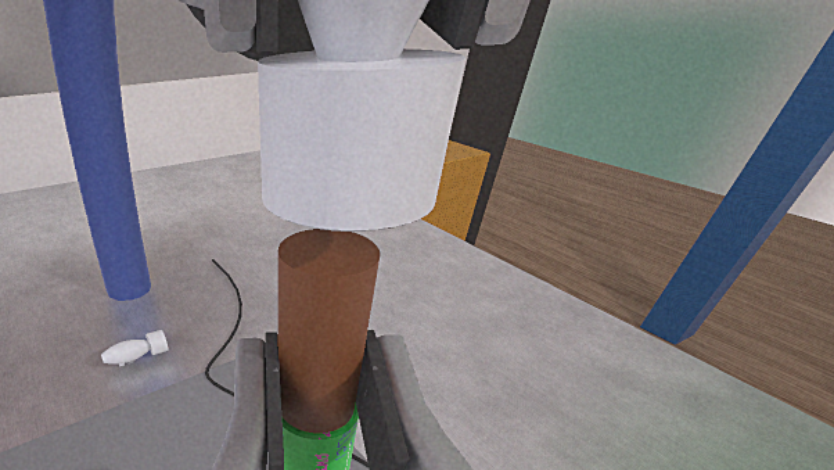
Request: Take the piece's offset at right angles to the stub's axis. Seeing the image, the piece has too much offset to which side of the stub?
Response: The right
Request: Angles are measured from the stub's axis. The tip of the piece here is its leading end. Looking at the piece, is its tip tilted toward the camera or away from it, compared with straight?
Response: toward
